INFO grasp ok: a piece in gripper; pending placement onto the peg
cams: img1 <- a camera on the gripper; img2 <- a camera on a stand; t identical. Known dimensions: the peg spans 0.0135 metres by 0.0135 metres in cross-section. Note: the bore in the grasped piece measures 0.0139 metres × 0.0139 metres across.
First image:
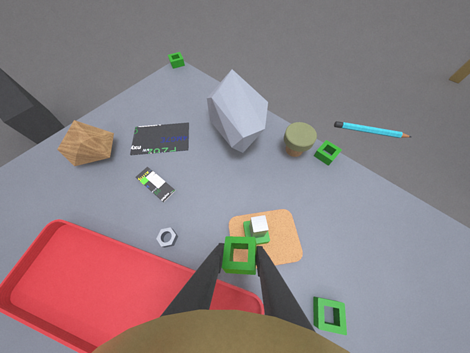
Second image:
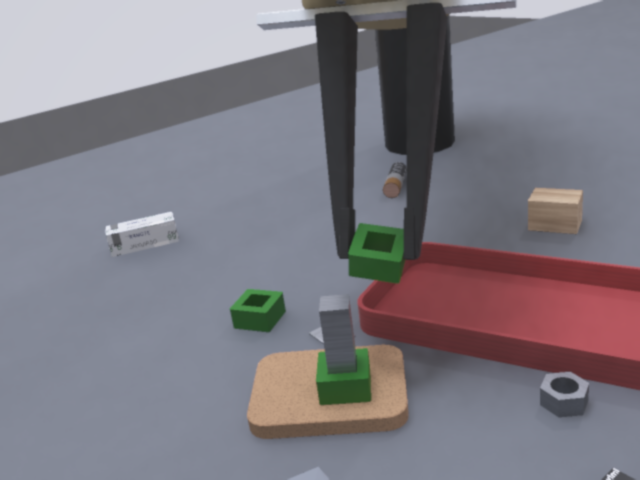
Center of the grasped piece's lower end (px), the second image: [378, 263]
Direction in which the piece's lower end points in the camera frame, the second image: [0.03, 0.78, 0.63]
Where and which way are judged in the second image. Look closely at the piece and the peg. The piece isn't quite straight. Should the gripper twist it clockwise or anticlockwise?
anticlockwise
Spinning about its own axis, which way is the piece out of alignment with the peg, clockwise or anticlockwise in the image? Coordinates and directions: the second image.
It's out clockwise.
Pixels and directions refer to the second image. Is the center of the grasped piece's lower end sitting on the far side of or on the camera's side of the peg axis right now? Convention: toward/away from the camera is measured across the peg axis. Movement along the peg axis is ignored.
Far side
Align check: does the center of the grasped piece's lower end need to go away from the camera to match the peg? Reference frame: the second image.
No
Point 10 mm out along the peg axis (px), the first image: [260, 220]
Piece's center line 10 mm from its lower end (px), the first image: [239, 253]
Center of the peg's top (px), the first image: [259, 223]
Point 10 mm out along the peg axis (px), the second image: [331, 283]
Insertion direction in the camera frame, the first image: [0.02, 0.46, 0.89]
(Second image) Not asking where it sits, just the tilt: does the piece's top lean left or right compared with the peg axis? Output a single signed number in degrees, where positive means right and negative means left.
+5
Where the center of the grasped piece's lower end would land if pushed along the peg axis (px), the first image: [241, 258]
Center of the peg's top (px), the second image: [334, 302]
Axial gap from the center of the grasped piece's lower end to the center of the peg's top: 4.4 mm
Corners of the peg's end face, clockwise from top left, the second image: [320, 296], [348, 294], [348, 308], [318, 311]
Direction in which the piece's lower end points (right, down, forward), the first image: [0.16, 0.64, 0.75]
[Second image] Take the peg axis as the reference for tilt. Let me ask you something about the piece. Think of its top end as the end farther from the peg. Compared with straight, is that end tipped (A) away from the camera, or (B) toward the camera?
B
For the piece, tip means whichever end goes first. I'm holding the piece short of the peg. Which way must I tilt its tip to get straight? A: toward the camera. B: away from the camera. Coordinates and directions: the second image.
A
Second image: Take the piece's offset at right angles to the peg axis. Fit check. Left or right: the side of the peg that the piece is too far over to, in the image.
Right
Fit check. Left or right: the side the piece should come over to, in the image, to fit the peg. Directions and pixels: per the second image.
Left
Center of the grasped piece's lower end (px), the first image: [241, 257]
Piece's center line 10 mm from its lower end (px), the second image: [378, 247]
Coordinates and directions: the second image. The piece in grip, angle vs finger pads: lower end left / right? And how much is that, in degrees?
Left, 9°
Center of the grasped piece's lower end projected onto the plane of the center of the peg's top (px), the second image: [379, 271]
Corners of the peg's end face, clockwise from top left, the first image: [250, 217], [265, 215], [268, 229], [253, 232]
